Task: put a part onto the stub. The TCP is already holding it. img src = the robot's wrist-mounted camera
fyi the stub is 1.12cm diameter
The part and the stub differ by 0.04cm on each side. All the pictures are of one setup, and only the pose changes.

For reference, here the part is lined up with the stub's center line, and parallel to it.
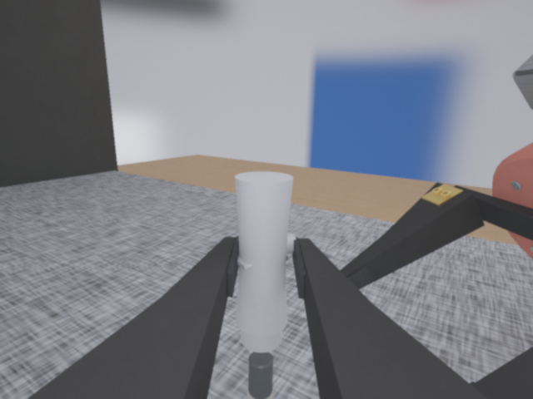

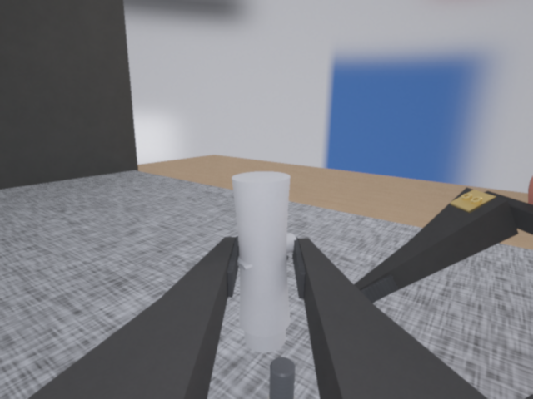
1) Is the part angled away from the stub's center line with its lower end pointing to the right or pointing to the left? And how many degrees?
Right, 2°
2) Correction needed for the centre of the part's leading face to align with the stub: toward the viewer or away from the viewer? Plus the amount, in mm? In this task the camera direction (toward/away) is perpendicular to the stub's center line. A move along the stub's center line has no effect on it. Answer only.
Toward, 2.8 mm
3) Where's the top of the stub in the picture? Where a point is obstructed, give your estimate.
(282, 365)

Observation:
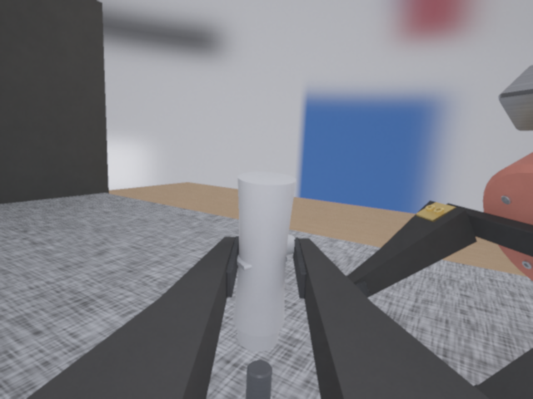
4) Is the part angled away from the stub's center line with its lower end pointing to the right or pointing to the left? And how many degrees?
0°
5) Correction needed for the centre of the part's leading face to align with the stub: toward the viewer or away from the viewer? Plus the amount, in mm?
Toward, 4.1 mm
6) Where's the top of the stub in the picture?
(259, 367)

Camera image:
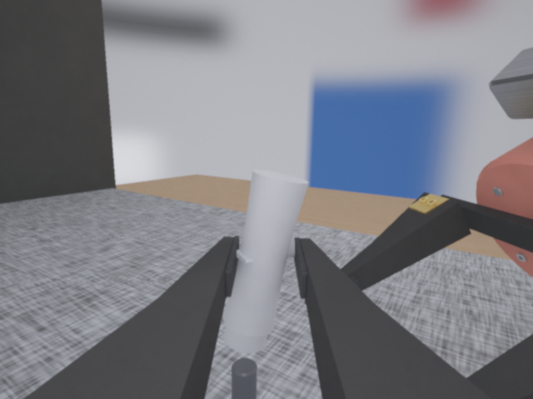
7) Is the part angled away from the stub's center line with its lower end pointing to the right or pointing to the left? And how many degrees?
Left, 11°
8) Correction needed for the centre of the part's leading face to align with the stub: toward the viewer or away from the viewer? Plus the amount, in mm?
0.0 mm
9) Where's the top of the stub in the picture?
(244, 365)
